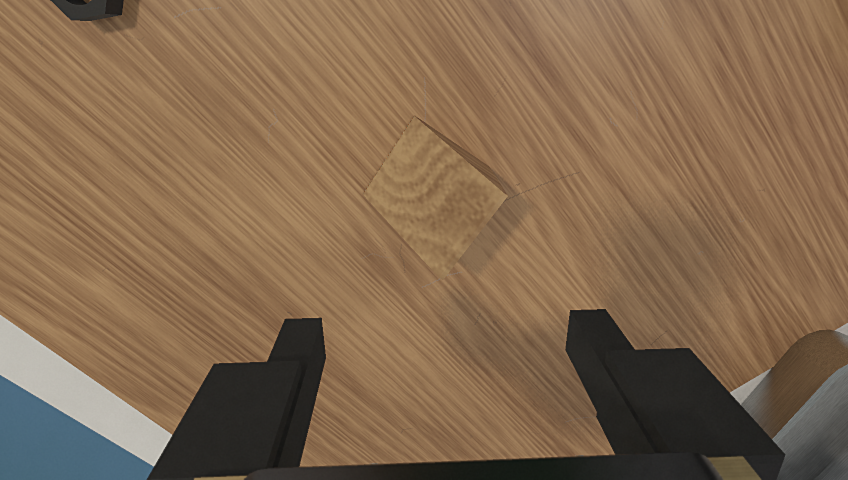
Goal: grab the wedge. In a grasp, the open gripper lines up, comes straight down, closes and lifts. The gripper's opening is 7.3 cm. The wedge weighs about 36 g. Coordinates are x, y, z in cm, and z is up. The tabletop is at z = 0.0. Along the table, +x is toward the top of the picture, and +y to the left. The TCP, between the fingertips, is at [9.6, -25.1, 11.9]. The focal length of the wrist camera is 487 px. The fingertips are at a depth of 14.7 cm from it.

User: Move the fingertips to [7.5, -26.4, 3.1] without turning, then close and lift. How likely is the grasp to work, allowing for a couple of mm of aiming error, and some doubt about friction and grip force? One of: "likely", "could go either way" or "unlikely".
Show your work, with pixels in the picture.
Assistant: Open fingertips: [382, 266] and [532, 262]
Their height above the table: 3.1 cm
Way in: clear.
The fingers overlap it by 1.8 cm from their tips.
They meet a corner or a slope.
That's too steep for friction to hold.
Answer: unlikely

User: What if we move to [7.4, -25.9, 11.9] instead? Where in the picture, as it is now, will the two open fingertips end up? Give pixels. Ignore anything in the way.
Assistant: [355, 392] and [583, 384]

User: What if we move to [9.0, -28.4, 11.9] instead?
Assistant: [434, 350] and [668, 342]

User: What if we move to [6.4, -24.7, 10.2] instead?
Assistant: [328, 383] and [531, 376]

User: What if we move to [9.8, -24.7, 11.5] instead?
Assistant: [312, 322] and [551, 315]

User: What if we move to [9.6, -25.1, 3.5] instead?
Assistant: [352, 231] and [511, 227]

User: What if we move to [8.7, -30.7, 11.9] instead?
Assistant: [510, 355] and [740, 347]
